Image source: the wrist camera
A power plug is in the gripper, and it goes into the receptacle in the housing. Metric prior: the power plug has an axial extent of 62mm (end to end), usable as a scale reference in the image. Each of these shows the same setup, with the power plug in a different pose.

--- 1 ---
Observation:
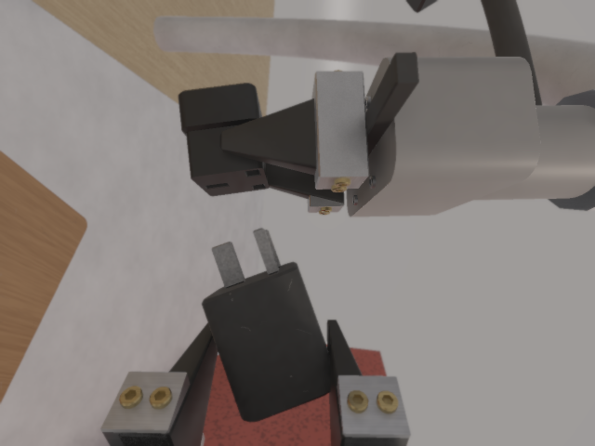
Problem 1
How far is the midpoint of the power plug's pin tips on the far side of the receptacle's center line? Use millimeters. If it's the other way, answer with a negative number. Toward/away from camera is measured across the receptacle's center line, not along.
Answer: -5.3
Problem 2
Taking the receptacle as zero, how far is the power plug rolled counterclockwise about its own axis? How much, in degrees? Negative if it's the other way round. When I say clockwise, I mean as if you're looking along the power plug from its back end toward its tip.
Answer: 1
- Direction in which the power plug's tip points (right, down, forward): [-0.34, -0.94, 0.03]

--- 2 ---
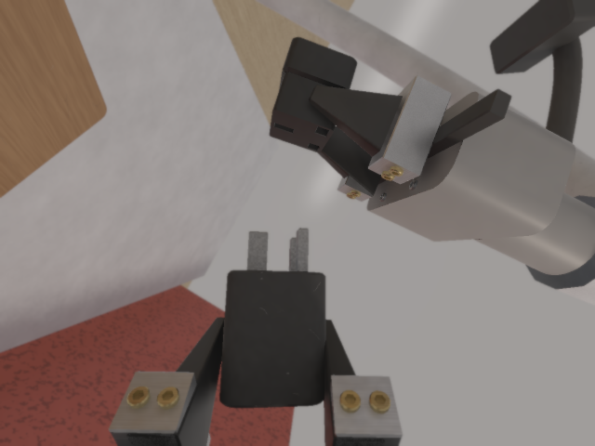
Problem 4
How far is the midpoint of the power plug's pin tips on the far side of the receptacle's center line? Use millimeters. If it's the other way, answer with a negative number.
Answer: -12.3
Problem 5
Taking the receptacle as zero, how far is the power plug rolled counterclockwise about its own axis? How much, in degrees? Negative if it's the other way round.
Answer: 0
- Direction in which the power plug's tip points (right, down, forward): [0.02, -0.98, 0.21]

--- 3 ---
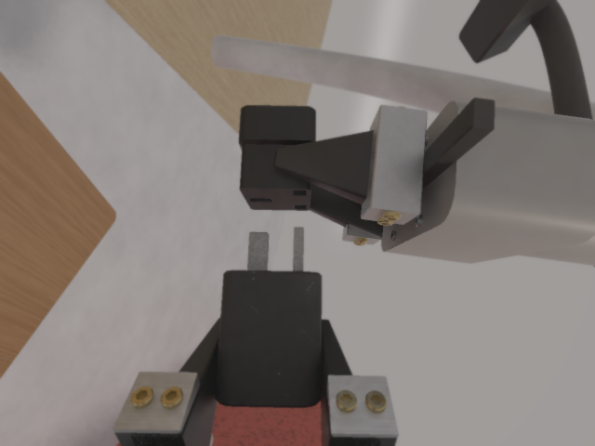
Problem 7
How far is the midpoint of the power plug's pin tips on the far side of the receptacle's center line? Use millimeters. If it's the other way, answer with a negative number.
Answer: 0.0
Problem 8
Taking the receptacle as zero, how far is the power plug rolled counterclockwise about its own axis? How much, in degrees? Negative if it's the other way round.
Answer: 0
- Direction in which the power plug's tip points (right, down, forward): [0.02, -0.98, 0.21]

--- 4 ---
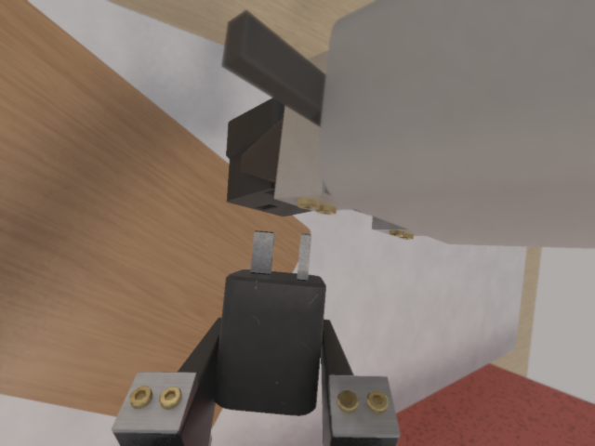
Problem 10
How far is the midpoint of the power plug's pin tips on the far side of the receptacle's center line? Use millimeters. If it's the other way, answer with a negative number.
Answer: 2.2
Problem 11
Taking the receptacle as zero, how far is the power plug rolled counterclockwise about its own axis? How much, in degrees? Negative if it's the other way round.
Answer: -42
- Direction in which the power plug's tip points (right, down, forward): [0.09, -0.99, 0.07]

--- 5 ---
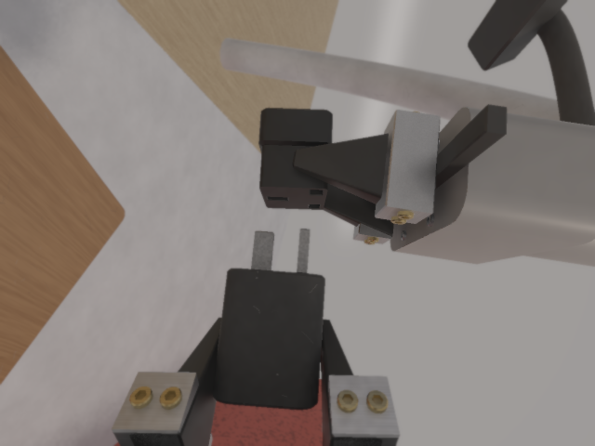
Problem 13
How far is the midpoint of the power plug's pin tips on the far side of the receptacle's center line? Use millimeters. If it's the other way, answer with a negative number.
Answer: -5.8
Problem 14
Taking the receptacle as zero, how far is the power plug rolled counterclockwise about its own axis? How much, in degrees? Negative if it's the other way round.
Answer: 0
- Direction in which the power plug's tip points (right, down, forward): [0.08, -0.98, 0.21]
